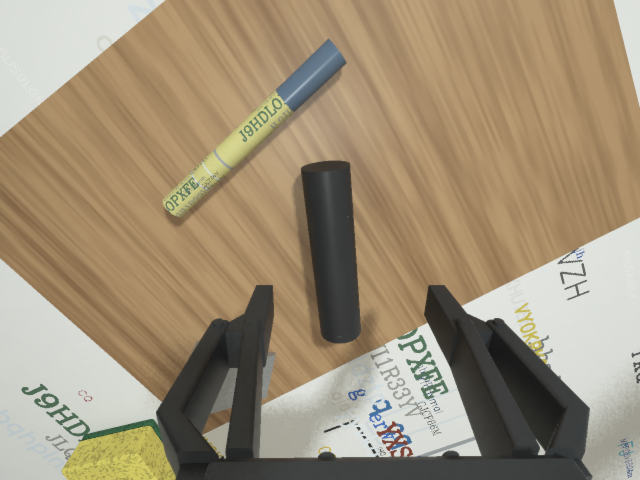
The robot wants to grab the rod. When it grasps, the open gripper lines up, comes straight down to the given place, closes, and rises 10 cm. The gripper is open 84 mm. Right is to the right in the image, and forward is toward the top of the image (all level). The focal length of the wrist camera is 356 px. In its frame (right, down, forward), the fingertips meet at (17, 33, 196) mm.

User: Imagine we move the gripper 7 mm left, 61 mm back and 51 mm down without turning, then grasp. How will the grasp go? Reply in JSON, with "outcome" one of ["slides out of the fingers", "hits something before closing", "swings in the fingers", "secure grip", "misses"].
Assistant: {"outcome": "secure grip"}

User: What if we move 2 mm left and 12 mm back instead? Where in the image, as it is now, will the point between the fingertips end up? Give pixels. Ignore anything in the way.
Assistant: (346, 318)

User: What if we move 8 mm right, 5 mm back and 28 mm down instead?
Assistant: (358, 283)

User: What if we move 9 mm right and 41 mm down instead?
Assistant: (358, 265)

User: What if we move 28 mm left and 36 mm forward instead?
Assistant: (296, 240)

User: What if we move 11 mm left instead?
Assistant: (330, 300)

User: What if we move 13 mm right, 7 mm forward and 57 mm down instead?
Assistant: (360, 246)

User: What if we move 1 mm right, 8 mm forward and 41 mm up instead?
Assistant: (361, 336)
